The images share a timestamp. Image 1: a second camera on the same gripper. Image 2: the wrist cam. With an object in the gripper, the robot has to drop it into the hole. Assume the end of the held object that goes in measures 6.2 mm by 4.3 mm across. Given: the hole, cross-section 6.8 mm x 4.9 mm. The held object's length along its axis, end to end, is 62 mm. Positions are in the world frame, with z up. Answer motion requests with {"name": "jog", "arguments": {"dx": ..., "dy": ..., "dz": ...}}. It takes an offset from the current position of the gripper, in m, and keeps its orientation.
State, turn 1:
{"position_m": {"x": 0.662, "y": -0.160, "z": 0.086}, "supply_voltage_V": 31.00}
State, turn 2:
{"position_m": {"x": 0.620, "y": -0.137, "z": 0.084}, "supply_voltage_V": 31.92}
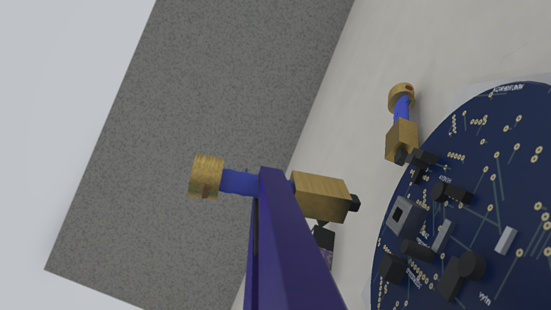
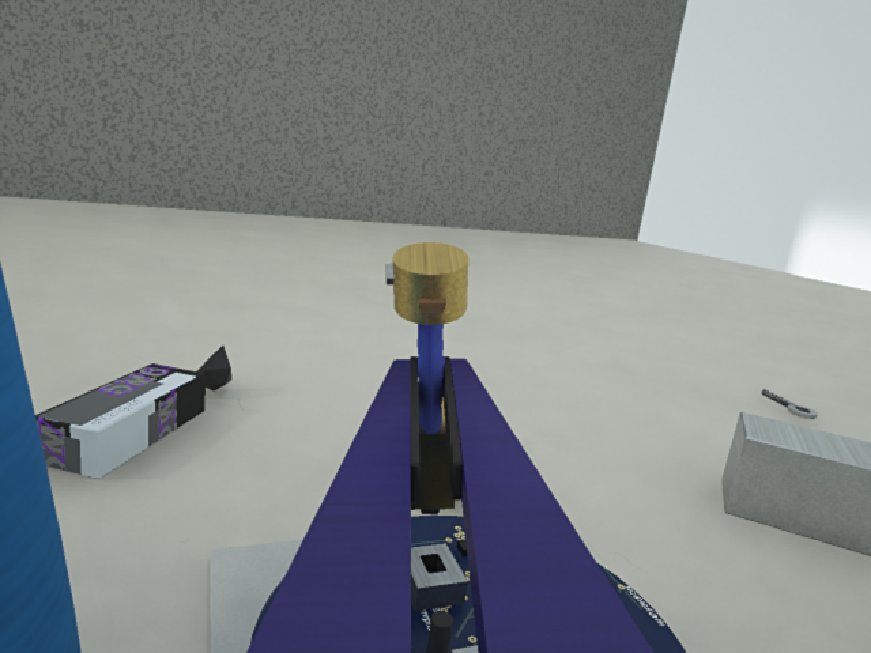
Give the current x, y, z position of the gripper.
{"x": 0.620, "y": -0.137, "z": 0.084}
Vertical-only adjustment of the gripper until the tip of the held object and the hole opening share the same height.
{"name": "jog", "arguments": {"dx": 0.000, "dy": 0.000, "dz": -0.015}}
